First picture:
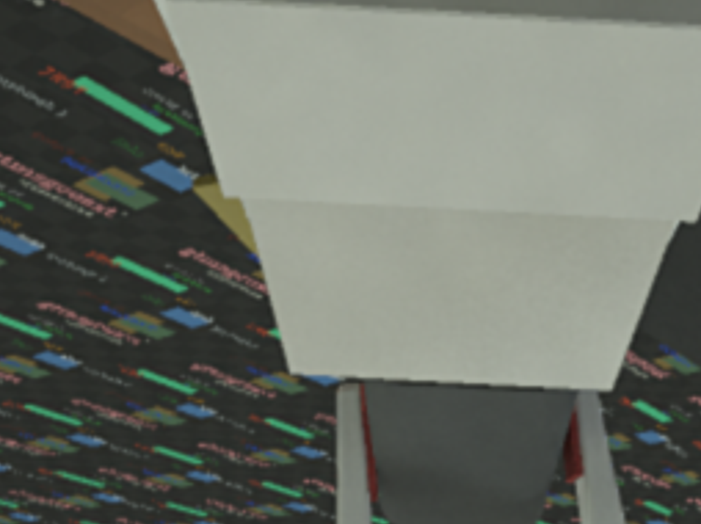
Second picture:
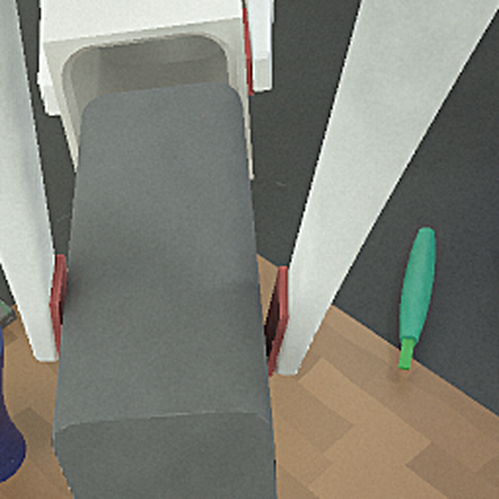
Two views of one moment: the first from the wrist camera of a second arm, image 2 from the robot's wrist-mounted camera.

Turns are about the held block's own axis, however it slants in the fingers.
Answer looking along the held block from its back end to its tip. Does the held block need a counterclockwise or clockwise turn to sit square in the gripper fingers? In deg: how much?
clockwise, 9.4°
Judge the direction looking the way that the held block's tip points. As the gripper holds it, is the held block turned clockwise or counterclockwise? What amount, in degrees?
counterclockwise, 9.4°
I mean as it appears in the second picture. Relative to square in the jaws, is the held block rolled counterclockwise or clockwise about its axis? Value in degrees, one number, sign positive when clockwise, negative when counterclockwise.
-9.4
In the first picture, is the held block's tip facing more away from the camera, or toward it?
toward
